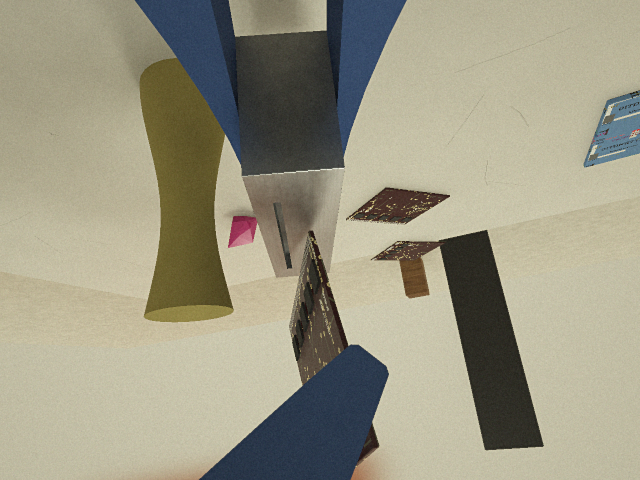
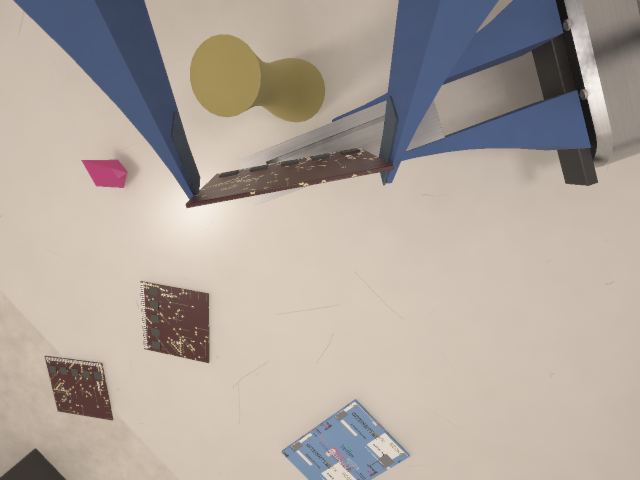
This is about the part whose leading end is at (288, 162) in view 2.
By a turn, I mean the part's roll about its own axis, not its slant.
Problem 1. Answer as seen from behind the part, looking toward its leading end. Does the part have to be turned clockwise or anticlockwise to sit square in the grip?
clockwise
